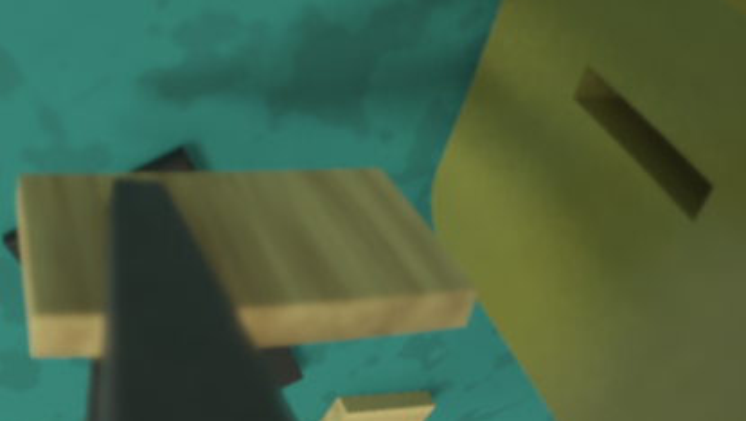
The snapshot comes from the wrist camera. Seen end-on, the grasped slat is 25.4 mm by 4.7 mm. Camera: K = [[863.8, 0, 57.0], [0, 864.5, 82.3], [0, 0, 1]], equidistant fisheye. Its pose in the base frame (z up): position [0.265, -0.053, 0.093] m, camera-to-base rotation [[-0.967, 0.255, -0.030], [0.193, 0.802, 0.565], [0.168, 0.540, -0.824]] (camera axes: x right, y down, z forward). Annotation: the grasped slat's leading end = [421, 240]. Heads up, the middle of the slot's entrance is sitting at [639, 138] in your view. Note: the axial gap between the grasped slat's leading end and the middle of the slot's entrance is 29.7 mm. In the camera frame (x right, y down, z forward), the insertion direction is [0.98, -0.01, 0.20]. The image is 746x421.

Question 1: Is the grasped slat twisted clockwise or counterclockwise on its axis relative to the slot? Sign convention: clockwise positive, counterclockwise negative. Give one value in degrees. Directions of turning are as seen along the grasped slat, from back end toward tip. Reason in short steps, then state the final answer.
Across its tip, its midline runs from [416, 257] to [426, 222]
Matched to the slot, that would run from [415, 255] to [428, 224]
So it's rolled about 9° counterclockwise
Final answer: -9
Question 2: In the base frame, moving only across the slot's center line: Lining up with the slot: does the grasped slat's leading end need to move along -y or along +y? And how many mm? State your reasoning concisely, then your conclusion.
Move toward the bottom of the picture ≈ -9.4 mm, along [0.22, 0.71, 0.67]
Move to the far side ≈ -8.3 mm, along [0.20, 0.64, -0.74]
y: -9.4 × 0.71 + -8.3 × 0.64 = -12.0 mm
Final answer: 12.0 mm -y
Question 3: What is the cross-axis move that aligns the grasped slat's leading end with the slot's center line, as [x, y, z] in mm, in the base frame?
[-3.7, -11.9, -0.1]
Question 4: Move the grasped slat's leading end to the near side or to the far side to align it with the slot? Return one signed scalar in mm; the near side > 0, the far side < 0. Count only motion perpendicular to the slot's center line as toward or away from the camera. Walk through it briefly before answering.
Tip at [421, 240], slot at [639, 138]
Gap along the axis ≈ 29.7 mm
Pushed straight in, it lands at [598, 217]
Its miss has a component of 46.1 px to the far side
Scale that way ≈ 5.57 px/mm
Offset = 46.1 / 5.57 = 8.3 mm
Final answer: 8.3
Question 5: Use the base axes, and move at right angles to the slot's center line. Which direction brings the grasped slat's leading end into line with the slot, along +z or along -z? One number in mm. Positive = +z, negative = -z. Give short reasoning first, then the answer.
Move toward the bottom of the picture ≈ -9.4 mm, along [0.22, 0.71, 0.67]
Move to the far side ≈ -8.3 mm, along [0.20, 0.64, -0.74]
z: -9.4 × 0.67 + -8.3 × -0.74 = -0.2 mm
Final answer: -0.2
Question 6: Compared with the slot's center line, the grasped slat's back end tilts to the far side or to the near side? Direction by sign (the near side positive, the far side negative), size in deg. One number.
-5
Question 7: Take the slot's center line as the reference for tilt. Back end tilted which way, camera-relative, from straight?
Away from the camera.
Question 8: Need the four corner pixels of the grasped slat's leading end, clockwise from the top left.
[381, 167], [480, 288], [466, 326], [373, 201]
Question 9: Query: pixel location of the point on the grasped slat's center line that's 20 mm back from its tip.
[255, 249]
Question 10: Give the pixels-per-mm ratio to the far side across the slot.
5.8
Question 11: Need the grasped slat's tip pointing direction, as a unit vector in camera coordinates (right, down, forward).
[0.99, 0.01, 0.10]
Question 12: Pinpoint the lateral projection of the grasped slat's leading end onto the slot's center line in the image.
[460, 150]
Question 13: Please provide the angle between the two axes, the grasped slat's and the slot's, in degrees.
5
